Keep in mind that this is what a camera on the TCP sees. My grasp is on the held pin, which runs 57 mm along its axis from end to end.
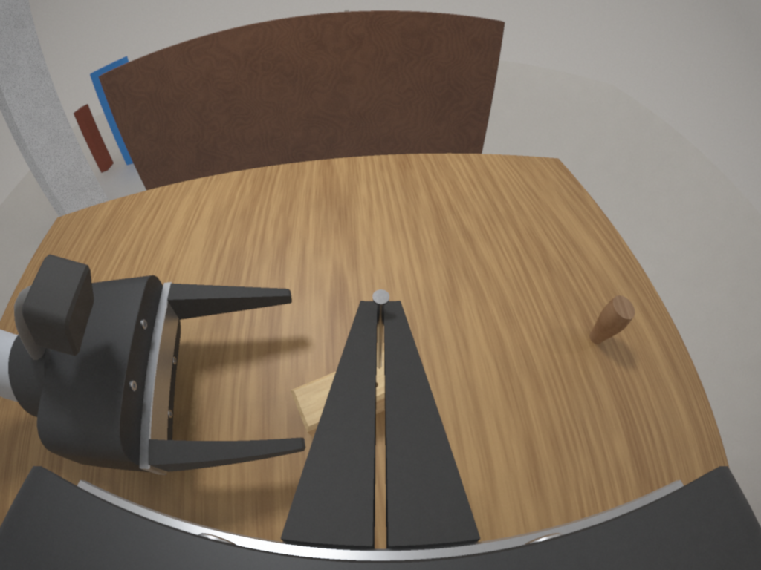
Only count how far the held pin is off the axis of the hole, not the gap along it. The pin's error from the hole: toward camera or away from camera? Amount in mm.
Toward camera, 2 mm.

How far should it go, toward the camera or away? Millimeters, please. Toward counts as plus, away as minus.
-2 mm

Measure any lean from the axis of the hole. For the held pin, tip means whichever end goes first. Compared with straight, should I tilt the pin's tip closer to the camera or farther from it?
Closer to the camera.

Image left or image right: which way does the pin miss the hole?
Image right

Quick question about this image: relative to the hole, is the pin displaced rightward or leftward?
It's displaced rightward.

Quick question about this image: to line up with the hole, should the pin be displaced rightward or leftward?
It should be displaced leftward.
